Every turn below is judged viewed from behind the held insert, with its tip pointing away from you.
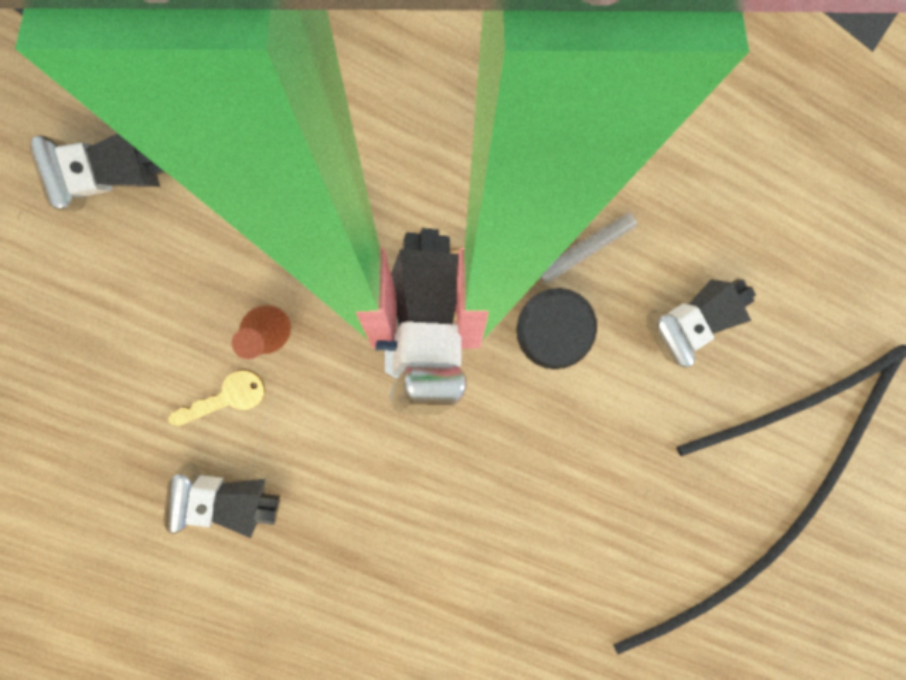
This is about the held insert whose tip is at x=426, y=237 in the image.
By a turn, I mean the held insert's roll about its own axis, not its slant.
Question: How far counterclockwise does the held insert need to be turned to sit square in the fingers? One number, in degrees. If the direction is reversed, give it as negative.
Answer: 12.4
